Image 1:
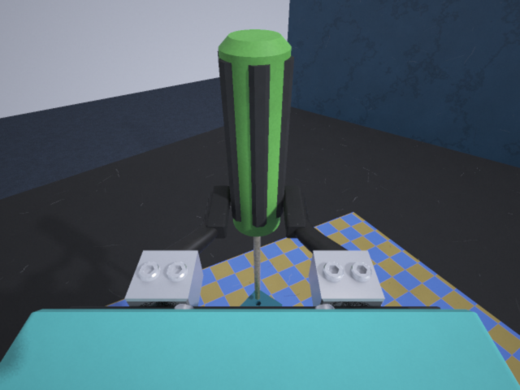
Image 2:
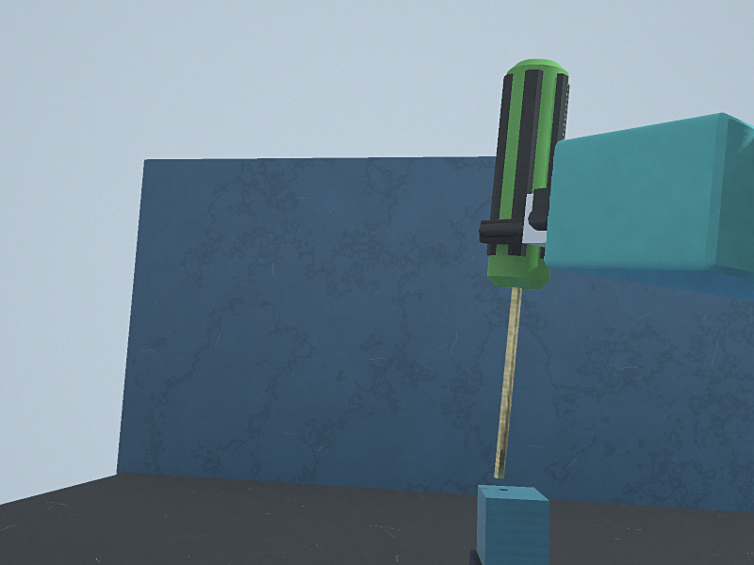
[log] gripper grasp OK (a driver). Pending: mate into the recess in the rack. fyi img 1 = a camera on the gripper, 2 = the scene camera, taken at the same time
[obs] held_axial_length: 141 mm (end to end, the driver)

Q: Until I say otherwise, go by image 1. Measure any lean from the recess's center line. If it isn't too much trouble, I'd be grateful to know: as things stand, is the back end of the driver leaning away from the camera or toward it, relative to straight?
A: Toward
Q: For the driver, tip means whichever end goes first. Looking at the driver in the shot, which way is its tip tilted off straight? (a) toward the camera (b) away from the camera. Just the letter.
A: b
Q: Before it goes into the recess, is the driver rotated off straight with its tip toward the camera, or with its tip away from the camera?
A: It's rotated with its tip away from the camera.
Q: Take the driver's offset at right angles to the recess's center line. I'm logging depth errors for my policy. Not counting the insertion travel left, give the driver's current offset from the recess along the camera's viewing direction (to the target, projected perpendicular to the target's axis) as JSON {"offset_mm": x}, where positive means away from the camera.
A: {"offset_mm": 1}
